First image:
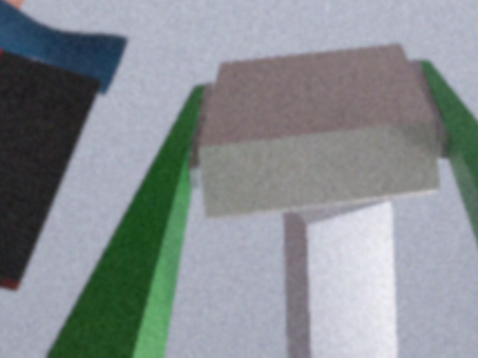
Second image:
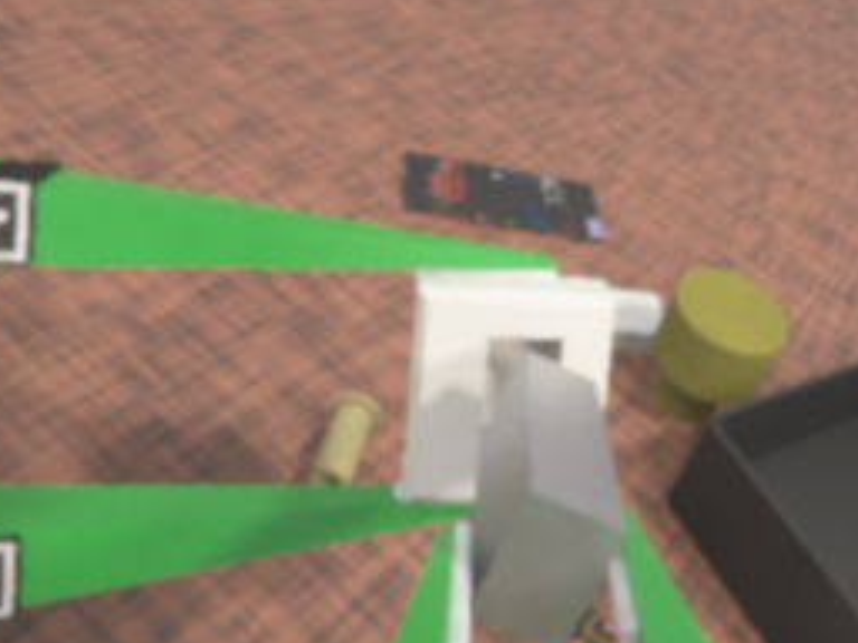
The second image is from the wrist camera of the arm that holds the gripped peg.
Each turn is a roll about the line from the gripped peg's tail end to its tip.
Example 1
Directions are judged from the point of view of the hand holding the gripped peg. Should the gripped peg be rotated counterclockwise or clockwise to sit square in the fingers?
Counterclockwise
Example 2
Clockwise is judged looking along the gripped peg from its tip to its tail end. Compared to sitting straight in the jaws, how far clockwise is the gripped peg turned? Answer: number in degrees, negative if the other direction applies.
-31
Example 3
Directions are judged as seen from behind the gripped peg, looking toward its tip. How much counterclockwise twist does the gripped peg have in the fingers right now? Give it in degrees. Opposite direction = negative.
-31
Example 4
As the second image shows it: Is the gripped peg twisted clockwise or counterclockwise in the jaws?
Clockwise
